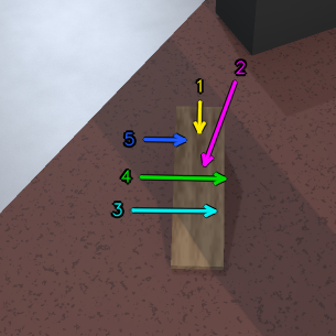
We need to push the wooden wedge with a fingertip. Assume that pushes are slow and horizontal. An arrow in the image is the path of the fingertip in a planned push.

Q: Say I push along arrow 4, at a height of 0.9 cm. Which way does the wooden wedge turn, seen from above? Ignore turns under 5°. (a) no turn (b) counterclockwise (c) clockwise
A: b
